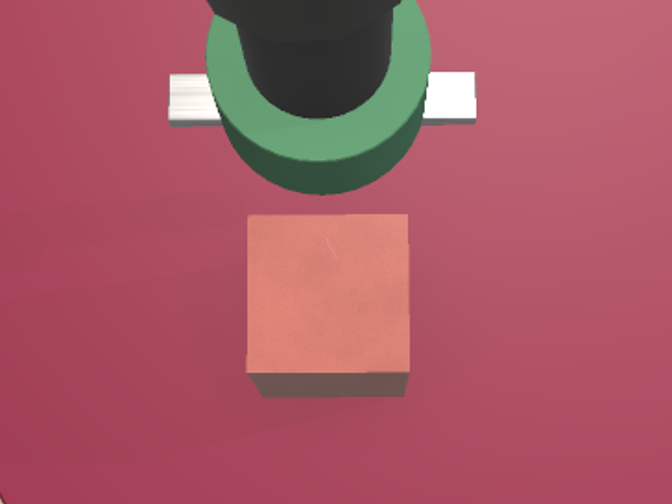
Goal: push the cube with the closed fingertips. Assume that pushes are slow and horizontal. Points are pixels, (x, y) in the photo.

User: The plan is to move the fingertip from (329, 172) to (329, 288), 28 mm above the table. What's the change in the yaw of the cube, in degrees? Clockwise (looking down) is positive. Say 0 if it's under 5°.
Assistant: 0
